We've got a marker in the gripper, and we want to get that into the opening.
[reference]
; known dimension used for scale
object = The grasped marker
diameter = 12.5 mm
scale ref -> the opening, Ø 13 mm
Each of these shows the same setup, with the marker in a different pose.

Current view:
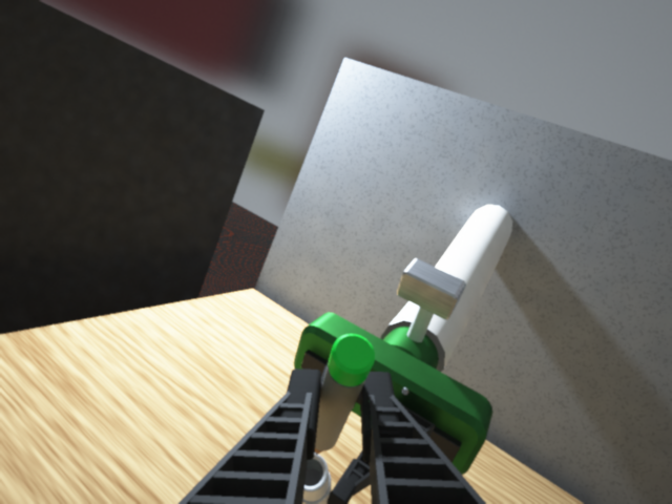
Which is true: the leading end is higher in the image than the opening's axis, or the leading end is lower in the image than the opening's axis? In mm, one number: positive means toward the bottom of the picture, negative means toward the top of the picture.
-3
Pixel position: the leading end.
(316, 453)

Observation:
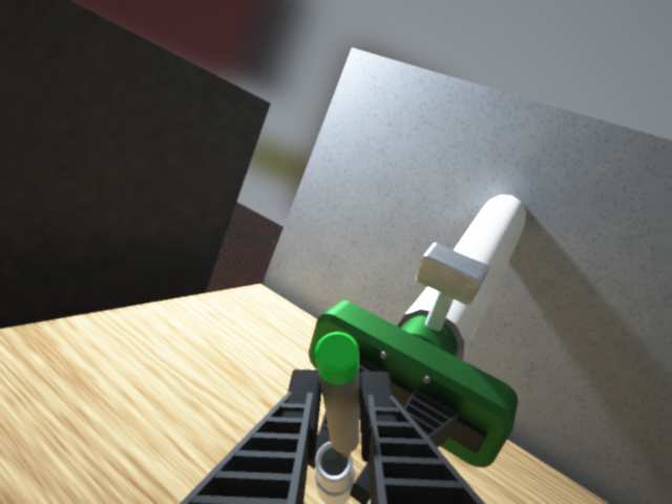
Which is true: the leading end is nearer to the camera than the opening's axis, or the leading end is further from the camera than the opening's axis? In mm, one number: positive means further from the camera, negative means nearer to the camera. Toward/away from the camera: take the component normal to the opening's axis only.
0
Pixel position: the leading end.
(346, 456)

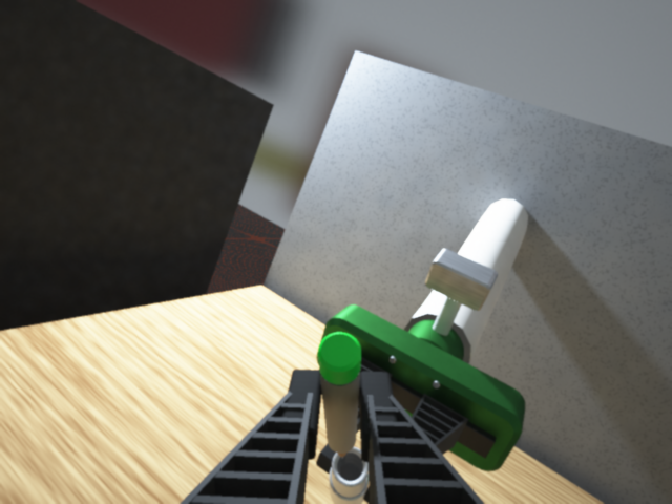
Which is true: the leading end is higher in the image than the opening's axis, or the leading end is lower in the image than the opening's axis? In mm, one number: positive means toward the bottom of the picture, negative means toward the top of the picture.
-2
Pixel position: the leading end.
(342, 456)

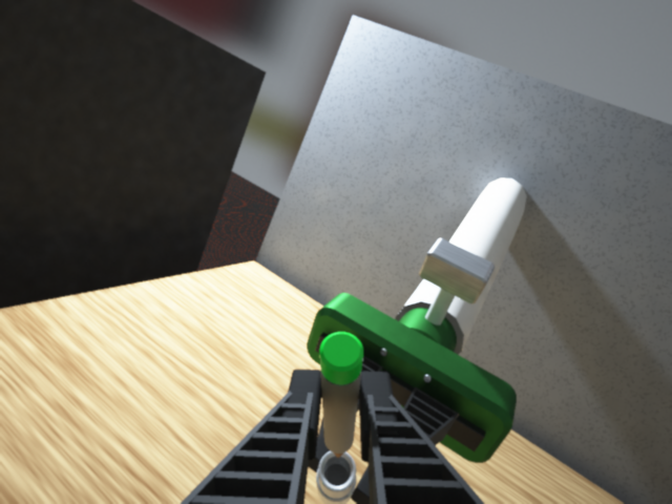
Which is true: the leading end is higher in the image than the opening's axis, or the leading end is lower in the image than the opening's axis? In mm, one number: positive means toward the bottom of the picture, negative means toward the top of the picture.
-5
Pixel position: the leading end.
(338, 457)

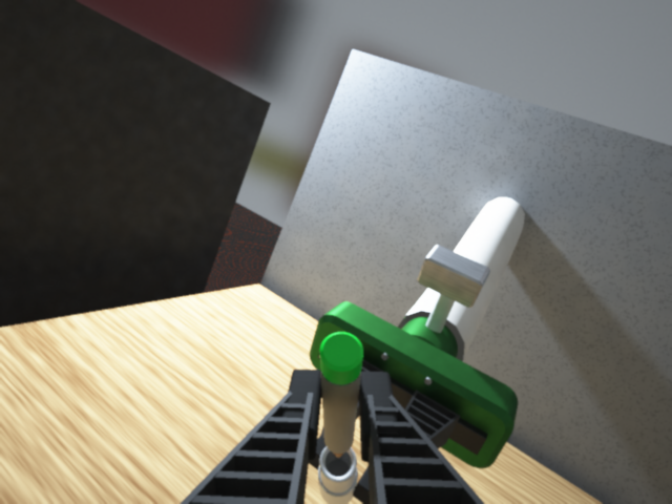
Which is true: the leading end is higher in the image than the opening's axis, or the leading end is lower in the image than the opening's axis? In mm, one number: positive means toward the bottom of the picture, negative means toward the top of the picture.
0
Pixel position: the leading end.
(338, 457)

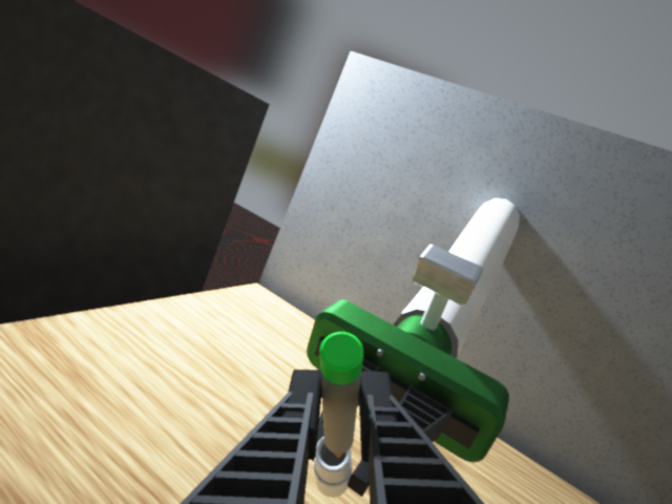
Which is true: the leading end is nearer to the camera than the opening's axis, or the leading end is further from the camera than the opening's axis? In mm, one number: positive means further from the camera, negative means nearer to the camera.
-5
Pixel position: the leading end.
(338, 457)

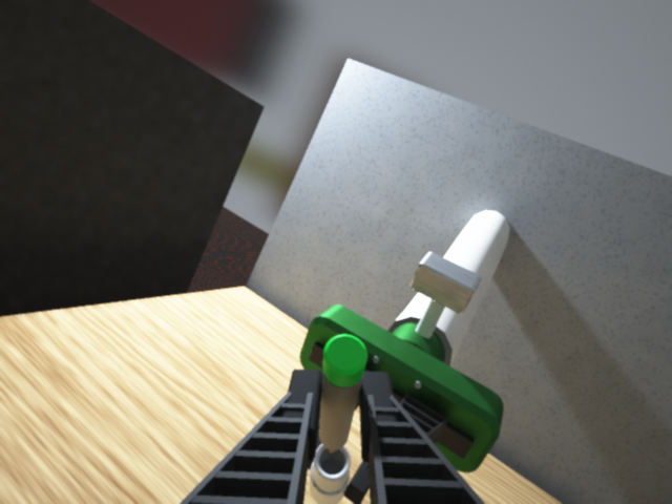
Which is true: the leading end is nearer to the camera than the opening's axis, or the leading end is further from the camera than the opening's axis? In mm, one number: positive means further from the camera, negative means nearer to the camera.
1
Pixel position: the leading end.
(331, 451)

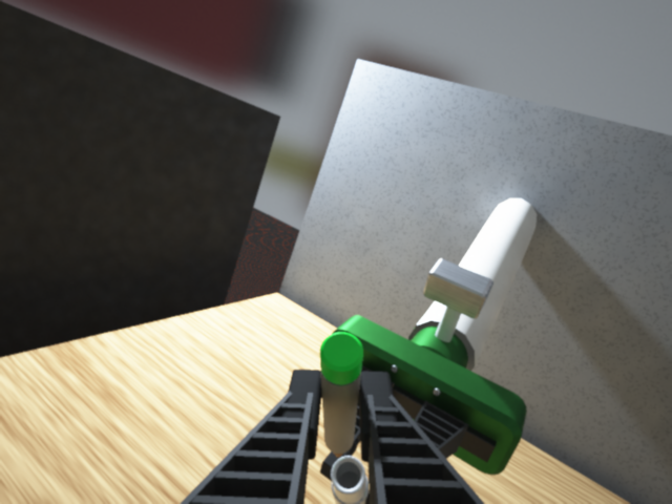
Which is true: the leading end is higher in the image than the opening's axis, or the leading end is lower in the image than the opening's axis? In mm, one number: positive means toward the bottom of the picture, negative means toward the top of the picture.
-1
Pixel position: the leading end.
(338, 457)
